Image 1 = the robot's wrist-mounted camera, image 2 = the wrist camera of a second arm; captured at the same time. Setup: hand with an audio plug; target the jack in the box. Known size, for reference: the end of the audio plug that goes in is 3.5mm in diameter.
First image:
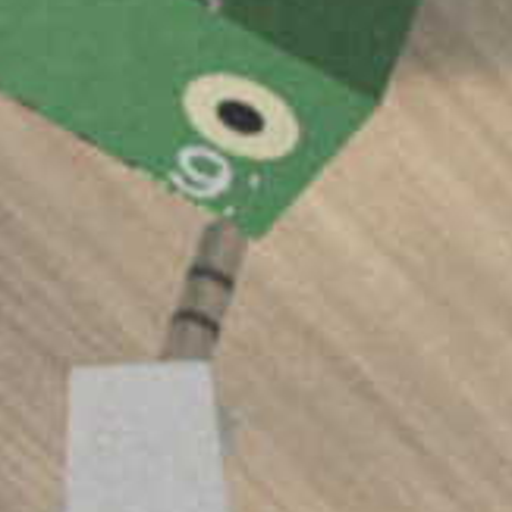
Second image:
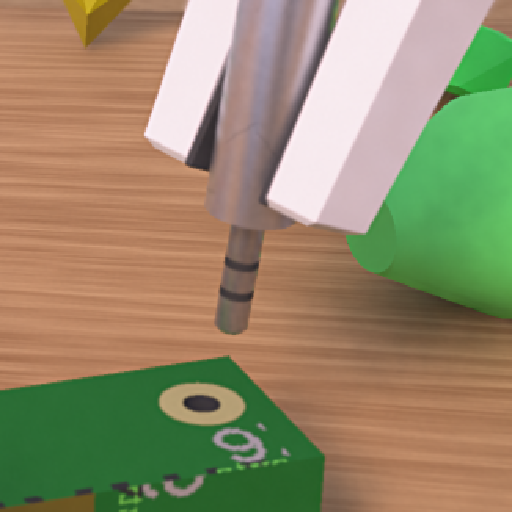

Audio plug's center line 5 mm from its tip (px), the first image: [207, 289]
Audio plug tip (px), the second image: [229, 329]
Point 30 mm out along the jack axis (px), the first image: [79, 465]

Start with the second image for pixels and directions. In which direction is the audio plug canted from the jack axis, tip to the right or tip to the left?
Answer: Left

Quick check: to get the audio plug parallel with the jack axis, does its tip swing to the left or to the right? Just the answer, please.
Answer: Right
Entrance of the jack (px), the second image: [201, 403]
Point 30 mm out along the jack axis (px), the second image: [213, 146]
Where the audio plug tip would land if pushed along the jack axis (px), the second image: [226, 402]

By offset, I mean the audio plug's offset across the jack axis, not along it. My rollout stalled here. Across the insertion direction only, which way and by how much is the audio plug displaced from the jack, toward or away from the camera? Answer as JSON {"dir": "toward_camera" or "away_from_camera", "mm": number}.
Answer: {"dir": "away_from_camera", "mm": 1}

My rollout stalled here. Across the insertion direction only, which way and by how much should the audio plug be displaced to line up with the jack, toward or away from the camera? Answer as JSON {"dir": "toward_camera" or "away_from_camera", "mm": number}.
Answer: {"dir": "toward_camera", "mm": 1}
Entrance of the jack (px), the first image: [240, 117]
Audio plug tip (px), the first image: [227, 229]
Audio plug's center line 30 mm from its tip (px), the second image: [276, 65]
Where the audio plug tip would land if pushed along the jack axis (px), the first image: [268, 137]

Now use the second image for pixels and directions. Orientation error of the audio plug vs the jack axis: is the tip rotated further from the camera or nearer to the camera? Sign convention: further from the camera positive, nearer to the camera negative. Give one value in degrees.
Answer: 0
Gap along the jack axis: 0.9 cm
